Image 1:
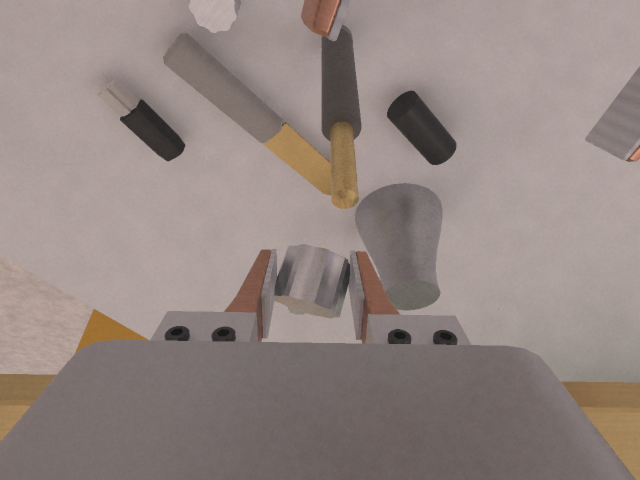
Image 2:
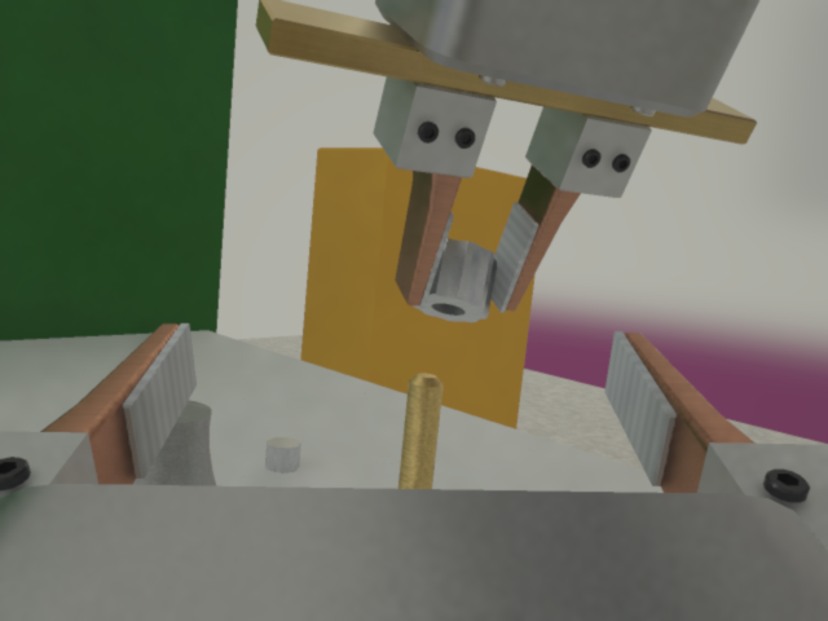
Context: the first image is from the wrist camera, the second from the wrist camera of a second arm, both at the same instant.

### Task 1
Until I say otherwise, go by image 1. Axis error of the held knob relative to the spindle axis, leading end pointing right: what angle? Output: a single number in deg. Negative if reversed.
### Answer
16

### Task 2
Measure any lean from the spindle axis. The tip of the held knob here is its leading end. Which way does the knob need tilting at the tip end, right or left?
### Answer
Left

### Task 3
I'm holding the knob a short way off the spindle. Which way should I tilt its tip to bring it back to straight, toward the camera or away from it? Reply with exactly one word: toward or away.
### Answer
away

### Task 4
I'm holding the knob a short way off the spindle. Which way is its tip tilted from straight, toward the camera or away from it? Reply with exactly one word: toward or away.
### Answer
toward

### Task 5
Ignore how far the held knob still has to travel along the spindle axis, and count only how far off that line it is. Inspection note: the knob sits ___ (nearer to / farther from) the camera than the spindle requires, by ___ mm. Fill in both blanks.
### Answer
Farther from, 6.7 mm
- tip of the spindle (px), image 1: [345, 203]
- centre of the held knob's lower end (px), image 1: [319, 257]
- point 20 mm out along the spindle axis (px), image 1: [348, 256]
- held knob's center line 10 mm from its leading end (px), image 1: [310, 290]
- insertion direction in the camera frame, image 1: [0.01, -0.77, 0.64]
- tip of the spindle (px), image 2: [426, 375]
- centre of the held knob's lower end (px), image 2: [448, 309]
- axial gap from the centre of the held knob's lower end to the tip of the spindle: 15.1 mm
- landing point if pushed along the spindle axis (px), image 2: [442, 369]
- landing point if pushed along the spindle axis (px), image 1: [320, 219]
